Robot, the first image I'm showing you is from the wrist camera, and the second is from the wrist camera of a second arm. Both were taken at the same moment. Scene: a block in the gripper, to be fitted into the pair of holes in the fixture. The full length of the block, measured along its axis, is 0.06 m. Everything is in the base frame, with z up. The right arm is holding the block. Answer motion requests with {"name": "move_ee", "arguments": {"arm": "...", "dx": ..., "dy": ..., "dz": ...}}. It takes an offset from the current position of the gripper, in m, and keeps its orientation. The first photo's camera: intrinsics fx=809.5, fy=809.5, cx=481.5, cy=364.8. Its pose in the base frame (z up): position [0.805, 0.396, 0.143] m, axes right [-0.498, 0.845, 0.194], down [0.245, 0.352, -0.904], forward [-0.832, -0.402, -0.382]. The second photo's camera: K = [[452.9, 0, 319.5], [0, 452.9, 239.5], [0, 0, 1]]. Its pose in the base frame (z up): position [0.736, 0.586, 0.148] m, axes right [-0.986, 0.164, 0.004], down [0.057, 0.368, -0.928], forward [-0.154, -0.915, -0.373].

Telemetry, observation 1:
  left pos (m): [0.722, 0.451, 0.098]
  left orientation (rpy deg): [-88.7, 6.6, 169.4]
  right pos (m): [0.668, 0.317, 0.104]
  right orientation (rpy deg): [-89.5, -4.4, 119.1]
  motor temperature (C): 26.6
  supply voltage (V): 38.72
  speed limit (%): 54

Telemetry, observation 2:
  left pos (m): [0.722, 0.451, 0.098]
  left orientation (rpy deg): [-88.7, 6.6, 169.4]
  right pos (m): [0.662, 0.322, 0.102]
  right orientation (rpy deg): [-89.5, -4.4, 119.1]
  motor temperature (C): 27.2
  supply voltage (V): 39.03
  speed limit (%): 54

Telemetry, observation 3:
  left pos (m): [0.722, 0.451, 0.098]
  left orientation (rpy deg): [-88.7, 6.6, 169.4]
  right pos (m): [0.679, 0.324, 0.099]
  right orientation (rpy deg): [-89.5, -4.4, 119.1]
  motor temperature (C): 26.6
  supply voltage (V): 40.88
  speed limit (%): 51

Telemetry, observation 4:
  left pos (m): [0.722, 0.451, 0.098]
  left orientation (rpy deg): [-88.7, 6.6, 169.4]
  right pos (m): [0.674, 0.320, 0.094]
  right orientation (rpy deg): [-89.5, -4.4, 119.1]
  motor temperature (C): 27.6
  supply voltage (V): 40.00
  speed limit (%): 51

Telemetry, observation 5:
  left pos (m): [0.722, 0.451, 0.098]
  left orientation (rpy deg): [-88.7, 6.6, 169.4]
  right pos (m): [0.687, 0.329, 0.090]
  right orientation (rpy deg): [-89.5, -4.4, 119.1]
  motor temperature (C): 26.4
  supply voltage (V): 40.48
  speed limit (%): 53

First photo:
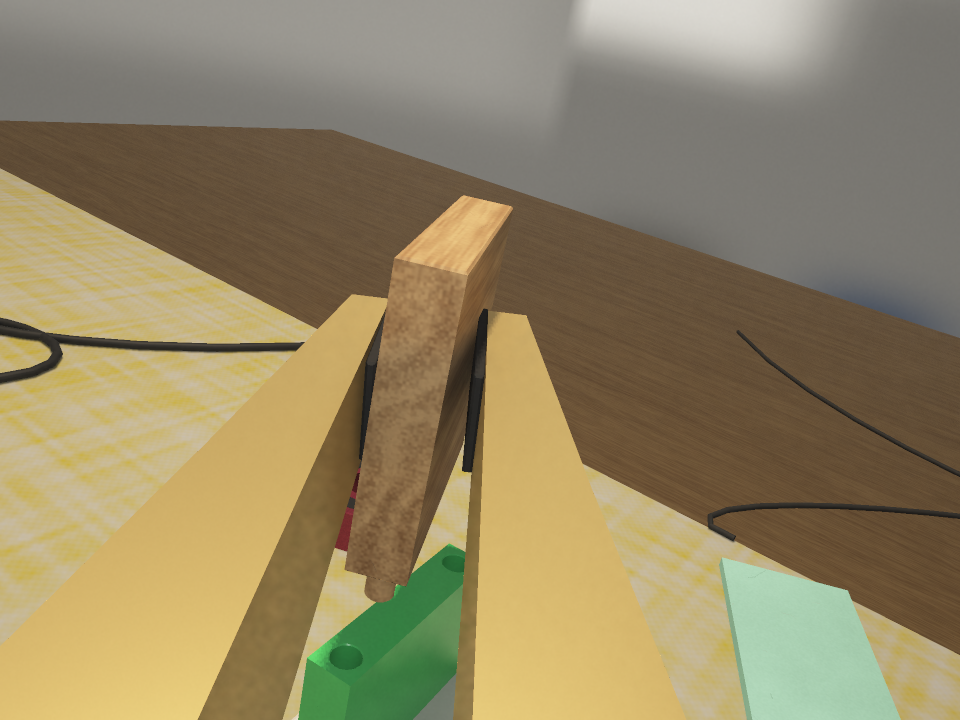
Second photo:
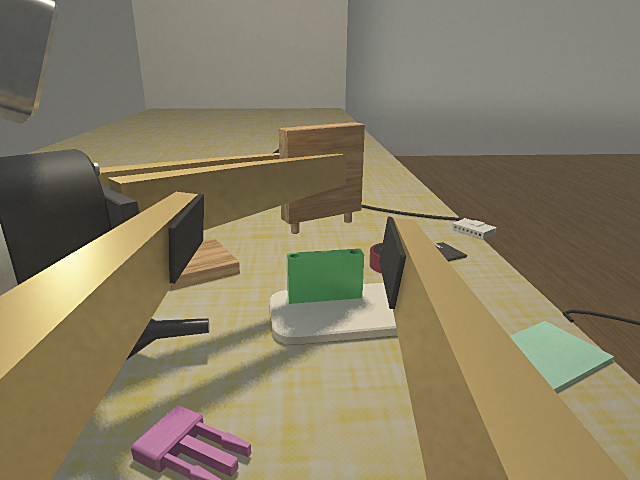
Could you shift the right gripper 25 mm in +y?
{"name": "move_ee", "arguments": {"arm": "right", "dx": 0.000, "dy": 0.025, "dz": 0.000}}
